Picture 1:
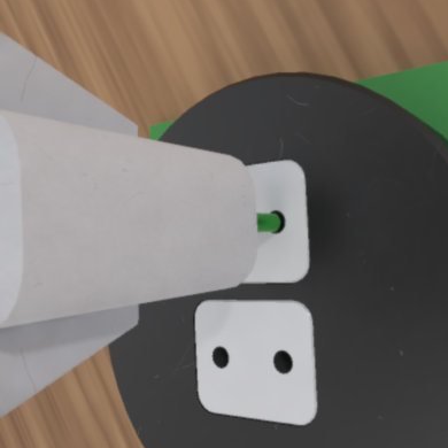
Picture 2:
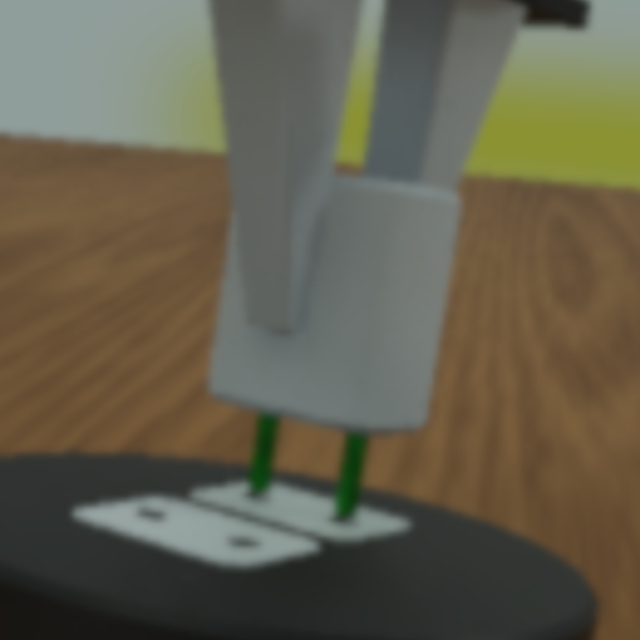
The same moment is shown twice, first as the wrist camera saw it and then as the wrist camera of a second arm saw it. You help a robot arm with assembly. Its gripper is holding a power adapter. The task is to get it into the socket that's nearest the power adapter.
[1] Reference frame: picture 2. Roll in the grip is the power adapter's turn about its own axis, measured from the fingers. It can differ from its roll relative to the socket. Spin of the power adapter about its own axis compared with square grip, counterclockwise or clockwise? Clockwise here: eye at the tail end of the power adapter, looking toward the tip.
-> Counterclockwise
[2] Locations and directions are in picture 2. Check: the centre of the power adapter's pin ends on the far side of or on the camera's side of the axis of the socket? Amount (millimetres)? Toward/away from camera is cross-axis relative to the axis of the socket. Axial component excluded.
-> 0.2 mm to the camera's side
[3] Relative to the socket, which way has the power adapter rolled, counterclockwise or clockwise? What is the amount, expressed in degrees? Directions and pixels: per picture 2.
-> 0°
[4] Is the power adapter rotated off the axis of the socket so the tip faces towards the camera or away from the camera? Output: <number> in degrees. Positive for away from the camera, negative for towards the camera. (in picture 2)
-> 0
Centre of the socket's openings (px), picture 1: [244, 224]
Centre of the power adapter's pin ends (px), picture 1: [241, 225]
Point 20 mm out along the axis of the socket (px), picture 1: [179, 224]
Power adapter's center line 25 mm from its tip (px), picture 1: [155, 224]
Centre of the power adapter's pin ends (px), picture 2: [300, 503]
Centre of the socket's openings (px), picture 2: [299, 508]
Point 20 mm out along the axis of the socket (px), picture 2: [315, 402]
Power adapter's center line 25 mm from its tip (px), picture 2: [320, 370]
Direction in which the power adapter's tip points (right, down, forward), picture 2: [-0.14, 0.98, 0.12]
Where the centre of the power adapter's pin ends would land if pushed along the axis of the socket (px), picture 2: [299, 508]
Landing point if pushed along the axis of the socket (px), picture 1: [244, 225]
